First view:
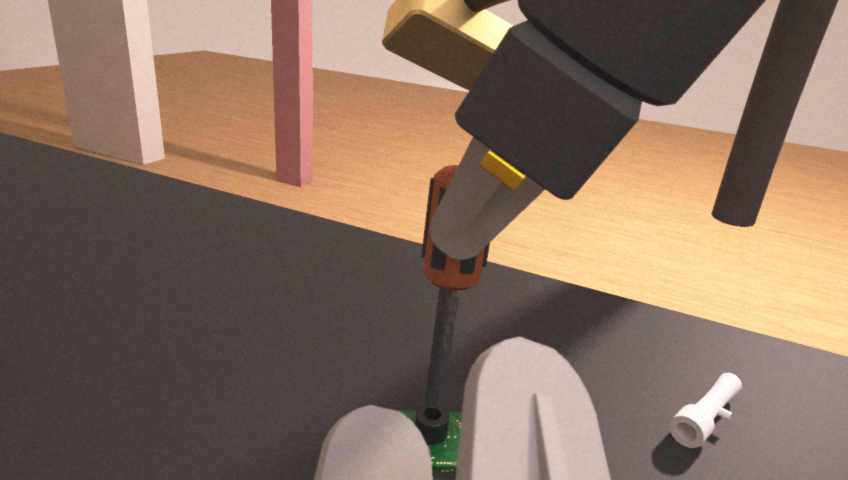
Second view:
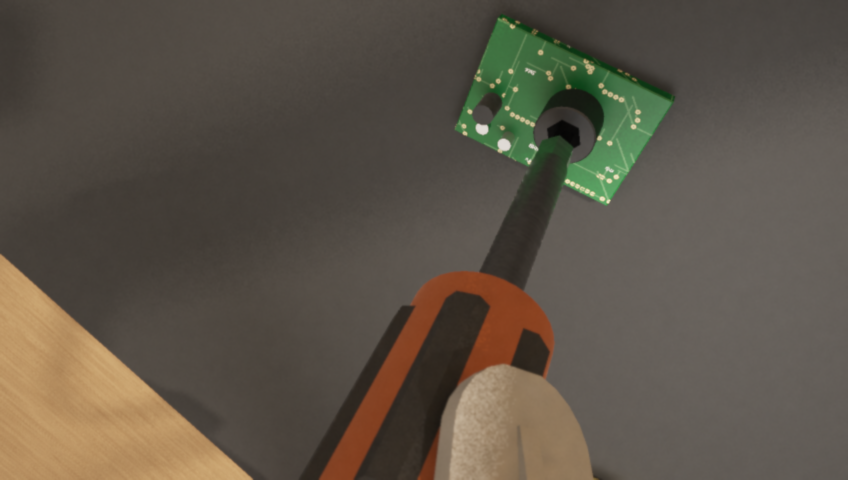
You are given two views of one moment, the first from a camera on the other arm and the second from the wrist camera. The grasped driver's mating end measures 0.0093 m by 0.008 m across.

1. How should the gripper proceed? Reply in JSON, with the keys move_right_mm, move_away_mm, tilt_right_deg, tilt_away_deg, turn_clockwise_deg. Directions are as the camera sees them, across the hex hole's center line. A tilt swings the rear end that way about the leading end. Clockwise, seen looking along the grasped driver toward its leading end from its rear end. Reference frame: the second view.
{"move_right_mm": 0.1, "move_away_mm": 0.0, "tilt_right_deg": -2, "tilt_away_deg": 2, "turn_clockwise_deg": -17}
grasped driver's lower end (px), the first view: [433, 400]
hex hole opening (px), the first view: [432, 413]
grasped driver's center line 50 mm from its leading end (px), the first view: [446, 311]
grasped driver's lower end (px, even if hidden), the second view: [556, 150]
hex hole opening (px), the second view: [563, 136]
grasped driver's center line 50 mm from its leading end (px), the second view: [507, 266]
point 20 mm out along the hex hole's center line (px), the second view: [544, 174]
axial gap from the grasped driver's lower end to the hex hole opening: 8.0 mm
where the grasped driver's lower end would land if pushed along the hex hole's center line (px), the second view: [563, 136]
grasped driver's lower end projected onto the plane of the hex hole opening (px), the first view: [432, 413]
